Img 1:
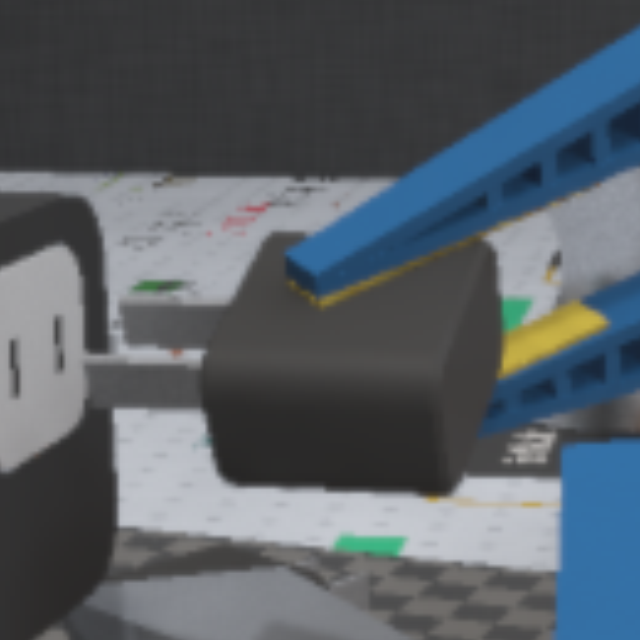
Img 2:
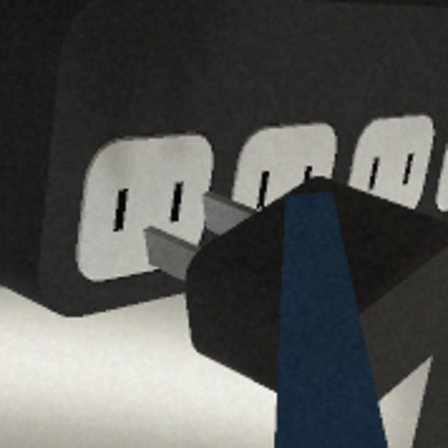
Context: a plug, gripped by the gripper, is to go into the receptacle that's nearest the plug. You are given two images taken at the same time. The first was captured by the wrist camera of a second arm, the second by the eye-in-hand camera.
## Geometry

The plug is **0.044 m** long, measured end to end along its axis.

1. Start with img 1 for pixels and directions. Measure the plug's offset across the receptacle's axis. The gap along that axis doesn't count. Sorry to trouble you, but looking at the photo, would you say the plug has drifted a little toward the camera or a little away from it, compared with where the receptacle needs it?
away
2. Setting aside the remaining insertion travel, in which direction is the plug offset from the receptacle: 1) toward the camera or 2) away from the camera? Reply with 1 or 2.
2
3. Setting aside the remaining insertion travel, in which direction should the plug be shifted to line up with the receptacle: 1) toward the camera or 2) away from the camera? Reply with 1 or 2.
1
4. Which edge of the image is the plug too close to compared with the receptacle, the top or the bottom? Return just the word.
top
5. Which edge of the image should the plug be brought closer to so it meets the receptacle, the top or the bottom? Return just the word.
bottom
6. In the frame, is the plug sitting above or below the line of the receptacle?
Above
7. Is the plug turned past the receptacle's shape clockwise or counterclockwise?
counterclockwise
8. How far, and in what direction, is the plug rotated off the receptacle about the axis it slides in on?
20 degrees counterclockwise
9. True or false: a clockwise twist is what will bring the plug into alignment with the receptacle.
True
